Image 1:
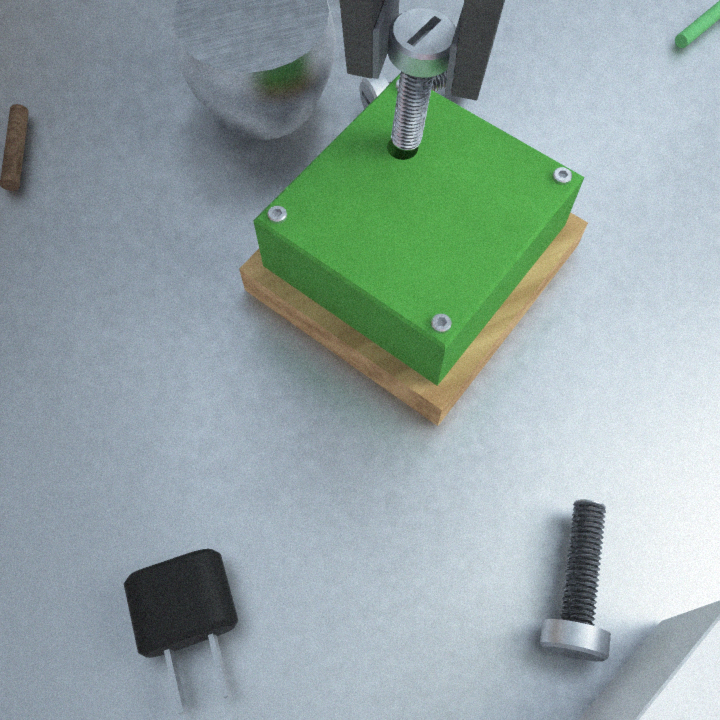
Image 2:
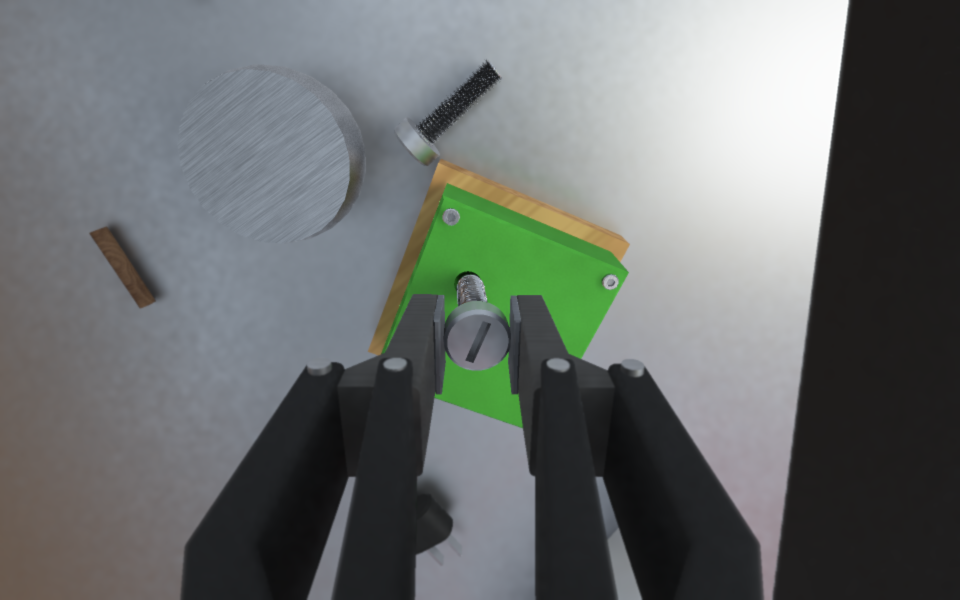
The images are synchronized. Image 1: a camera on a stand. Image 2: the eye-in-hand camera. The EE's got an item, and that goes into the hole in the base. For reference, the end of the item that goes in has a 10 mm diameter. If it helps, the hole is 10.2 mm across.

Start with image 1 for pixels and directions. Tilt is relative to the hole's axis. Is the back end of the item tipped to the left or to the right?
right

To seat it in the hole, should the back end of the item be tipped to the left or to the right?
left

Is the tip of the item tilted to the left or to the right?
The tip is tilted to the left.

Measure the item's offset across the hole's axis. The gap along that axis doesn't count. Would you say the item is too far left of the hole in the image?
No

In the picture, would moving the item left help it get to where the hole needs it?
Yes

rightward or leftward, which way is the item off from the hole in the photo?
rightward
